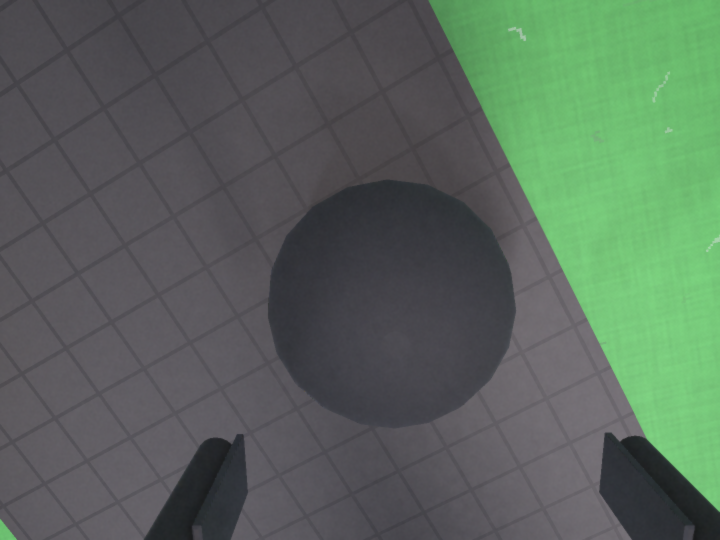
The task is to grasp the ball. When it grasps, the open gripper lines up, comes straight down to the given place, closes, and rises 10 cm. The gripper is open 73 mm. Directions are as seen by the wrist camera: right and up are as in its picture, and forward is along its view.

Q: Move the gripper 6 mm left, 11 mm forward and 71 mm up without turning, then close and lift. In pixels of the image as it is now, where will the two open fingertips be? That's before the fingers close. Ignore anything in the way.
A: (231, 136) and (551, 130)

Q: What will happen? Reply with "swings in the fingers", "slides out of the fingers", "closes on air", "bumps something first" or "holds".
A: closes on air
